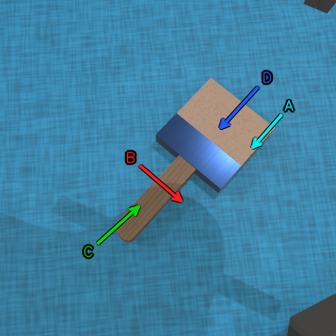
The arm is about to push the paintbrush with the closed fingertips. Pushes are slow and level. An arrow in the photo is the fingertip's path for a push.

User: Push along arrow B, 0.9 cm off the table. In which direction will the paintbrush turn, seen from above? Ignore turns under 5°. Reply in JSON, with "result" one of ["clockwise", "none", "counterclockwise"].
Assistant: {"result": "counterclockwise"}
